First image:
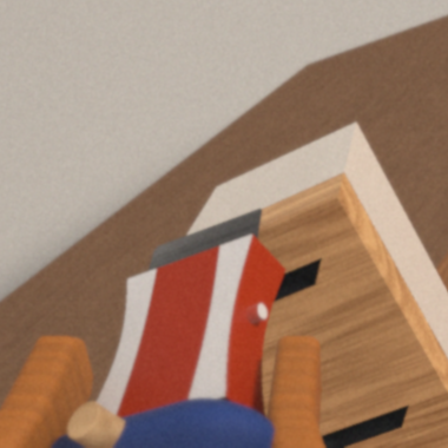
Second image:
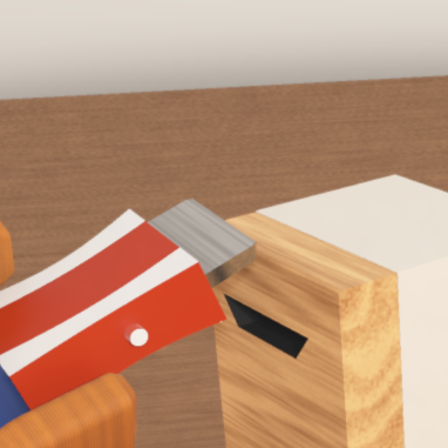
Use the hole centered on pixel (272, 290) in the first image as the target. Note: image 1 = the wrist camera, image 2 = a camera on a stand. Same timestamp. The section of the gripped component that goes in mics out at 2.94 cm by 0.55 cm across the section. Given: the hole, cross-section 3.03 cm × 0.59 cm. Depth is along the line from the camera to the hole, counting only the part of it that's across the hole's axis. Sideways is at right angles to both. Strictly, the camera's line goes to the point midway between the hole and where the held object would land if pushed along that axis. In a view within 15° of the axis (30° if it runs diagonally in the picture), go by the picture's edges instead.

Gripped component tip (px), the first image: (214, 234)
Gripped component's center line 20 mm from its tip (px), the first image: (198, 308)
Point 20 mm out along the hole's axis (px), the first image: (254, 341)
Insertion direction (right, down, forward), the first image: [0.07, -0.38, 0.92]
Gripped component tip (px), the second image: (228, 230)
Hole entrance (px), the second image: (265, 328)
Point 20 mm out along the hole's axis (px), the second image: (171, 359)
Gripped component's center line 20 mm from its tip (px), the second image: (134, 287)
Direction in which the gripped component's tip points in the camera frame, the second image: [0.77, -0.52, 0.36]
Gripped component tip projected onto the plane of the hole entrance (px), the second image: (250, 225)
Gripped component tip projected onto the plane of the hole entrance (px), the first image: (219, 225)

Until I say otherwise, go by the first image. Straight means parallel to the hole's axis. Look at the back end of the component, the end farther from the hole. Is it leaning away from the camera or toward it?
Away

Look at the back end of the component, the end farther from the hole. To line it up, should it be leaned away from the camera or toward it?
Toward it

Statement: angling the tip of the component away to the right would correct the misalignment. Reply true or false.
true

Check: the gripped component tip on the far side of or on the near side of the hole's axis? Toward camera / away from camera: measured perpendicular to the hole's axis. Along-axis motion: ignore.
Near side

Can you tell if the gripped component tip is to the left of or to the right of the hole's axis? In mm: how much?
Left, 17.3 mm

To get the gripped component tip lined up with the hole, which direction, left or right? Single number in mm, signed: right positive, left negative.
17.3

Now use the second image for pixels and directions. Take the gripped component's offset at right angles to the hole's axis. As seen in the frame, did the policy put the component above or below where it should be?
Above

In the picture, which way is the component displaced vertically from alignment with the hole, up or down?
Up

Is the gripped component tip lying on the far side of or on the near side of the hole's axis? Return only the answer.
Near side
